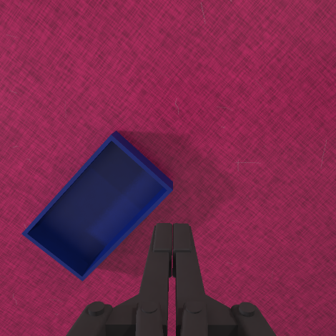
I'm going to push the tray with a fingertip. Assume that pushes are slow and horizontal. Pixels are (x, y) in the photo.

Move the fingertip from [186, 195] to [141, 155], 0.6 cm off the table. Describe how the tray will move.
It slides, and turns counterclockwise by about 30° (seen from above).
